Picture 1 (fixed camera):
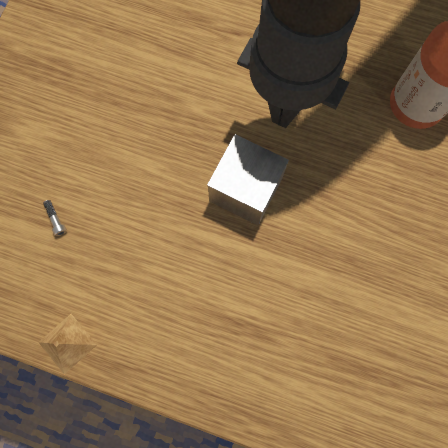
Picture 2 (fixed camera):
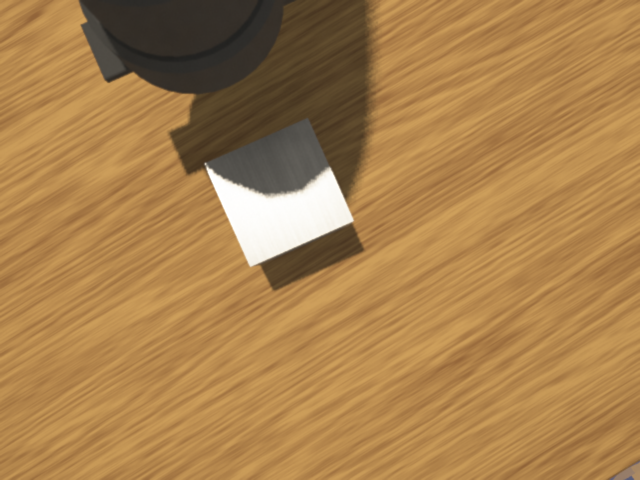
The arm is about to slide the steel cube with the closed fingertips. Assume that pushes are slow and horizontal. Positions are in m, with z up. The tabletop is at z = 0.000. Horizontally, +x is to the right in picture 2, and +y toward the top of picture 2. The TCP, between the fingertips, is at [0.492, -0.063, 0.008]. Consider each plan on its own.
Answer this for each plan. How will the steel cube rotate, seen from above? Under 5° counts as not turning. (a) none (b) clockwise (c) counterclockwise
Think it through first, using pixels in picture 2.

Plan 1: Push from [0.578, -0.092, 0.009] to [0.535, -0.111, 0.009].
Center of mass: [282, 196]
Path: [389, 128] to [307, 164]
Looking along the push, its line passes 0.012 m right of the center of mass.
Pushing on the right turns it counterclockwise.
Answer: c

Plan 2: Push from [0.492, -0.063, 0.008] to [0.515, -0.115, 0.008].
Center of mass: [282, 196]
Path: [228, 73] to [271, 170]
The line of the push goes through the center of mass.
That leaves almost no lever to turn it.
Answer: a

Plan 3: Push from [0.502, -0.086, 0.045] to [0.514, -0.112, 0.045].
Center of mass: [282, 196]
Path: [238, 100] to [263, 155]
The line of the push goes through the center of mass.
That leaves almost no lever to turn it.
Answer: a

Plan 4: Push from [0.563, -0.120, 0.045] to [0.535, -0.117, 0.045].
Center of mass: [282, 196]
Path: [366, 173] to [307, 165]
Looking along the push, its line passes 0.015 m right of the center of mass.
Pushing on the right turns it counterclockwise.
Answer: c

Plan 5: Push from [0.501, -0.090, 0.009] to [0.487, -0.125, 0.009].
Center of mass: [282, 196]
Path: [243, 124] to [218, 189]
Looking along the push, its line passes 0.034 m right of the center of mass.
Pushing on the right turns it counterclockwise.
Answer: c
